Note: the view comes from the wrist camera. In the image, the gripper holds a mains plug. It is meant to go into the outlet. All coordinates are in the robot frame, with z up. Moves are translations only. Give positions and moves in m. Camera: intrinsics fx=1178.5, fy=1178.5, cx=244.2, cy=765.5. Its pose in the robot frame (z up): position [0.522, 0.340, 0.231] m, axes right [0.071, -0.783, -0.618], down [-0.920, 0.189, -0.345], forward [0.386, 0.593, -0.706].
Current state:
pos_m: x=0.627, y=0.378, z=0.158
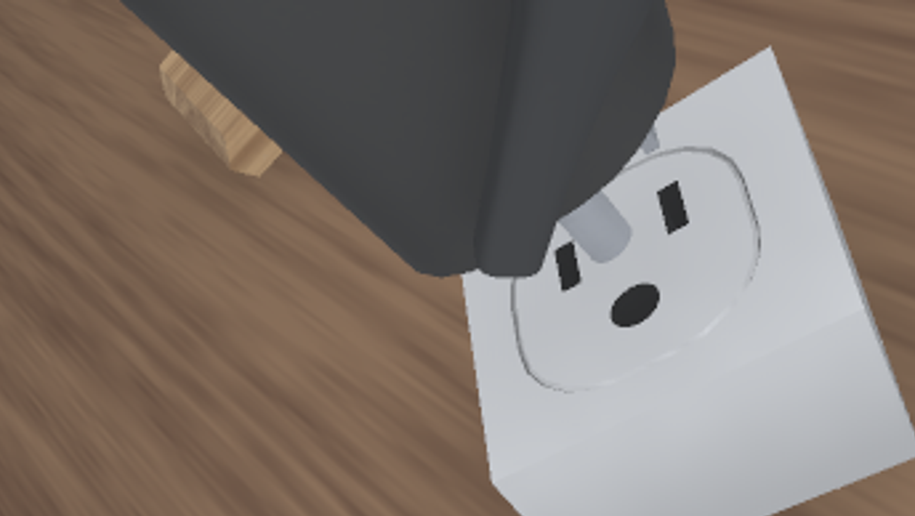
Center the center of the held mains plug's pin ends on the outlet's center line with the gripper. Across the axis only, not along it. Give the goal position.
x=0.627, y=0.379, z=0.158
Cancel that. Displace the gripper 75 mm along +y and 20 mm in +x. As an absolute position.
x=0.647, y=0.453, z=0.158
